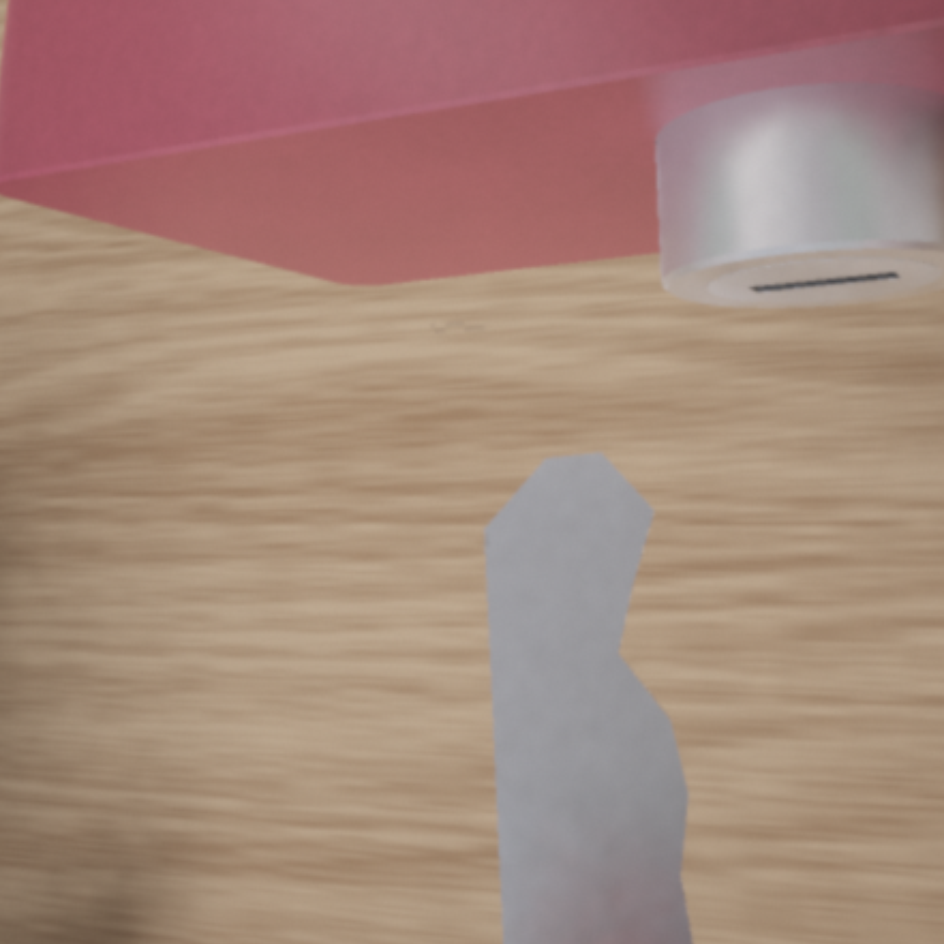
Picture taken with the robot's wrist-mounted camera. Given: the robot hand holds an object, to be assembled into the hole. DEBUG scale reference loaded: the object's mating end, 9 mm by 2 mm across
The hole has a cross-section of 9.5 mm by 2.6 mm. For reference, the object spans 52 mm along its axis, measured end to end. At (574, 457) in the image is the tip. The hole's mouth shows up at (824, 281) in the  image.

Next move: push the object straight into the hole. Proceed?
Not yet. Tilt the object's back end 4° to the left and 4° further from the camera, pivoting on its tip. Roll it 22° anticlockwise, as seen from its back end. Shift the object 14.4 mm to the right and 14.6 mm further from the camera. Then slide it straight in.
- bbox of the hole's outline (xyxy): [747, 270, 901, 292]
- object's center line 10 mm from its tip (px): (590, 674)
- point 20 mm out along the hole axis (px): (849, 614)
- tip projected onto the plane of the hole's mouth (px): (570, 244)
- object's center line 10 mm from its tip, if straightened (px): (578, 674)
